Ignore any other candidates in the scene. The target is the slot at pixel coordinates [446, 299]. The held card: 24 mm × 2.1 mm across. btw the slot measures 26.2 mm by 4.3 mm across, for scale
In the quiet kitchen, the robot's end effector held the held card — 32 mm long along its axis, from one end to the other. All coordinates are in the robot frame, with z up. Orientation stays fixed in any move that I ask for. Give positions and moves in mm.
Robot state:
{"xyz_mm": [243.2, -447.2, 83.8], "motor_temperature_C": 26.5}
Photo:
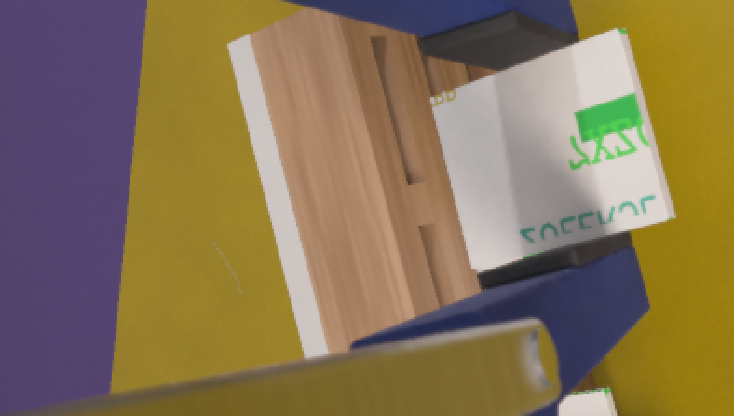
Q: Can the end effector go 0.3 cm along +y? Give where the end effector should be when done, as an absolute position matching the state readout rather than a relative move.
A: [243.2, -444.2, 83.8]
